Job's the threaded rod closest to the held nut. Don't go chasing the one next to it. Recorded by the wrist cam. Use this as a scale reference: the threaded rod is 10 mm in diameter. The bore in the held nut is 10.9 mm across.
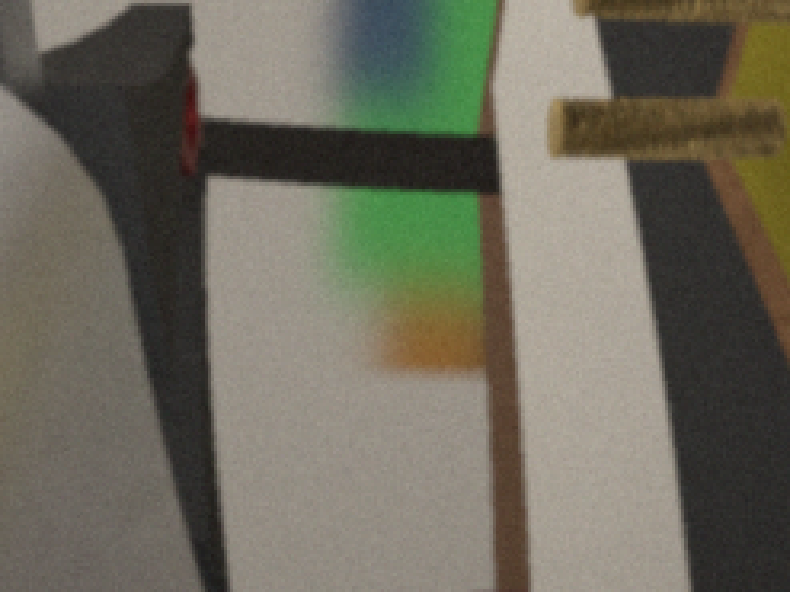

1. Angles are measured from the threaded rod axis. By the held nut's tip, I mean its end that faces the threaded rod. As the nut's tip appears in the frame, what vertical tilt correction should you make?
Tip tilted down
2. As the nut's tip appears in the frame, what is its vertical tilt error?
Tip tilted up
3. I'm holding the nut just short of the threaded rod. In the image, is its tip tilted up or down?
Up
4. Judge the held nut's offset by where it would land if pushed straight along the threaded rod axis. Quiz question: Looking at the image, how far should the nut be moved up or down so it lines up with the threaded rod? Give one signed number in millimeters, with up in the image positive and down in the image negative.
+1 mm
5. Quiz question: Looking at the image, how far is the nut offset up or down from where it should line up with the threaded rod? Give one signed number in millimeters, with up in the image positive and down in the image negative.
-1 mm
